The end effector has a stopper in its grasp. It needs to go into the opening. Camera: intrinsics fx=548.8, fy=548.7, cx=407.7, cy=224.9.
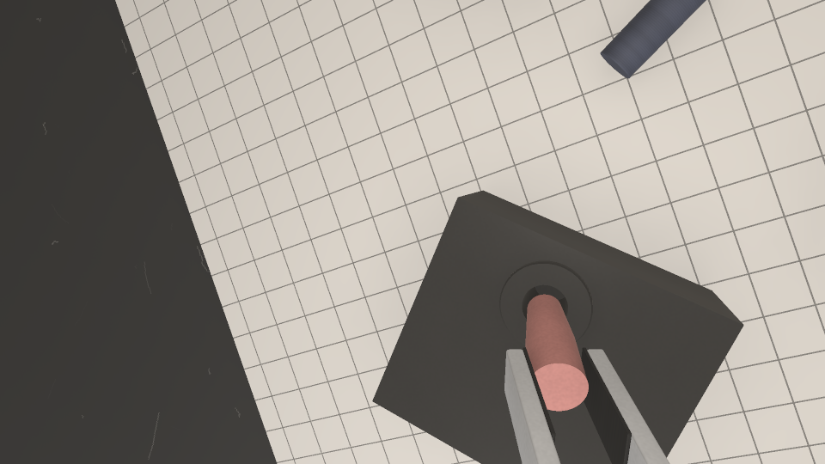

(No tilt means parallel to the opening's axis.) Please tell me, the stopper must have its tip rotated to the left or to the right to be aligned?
To the right.
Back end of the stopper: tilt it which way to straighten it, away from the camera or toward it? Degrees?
Toward the camera, 13°
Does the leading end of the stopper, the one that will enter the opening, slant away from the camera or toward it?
toward
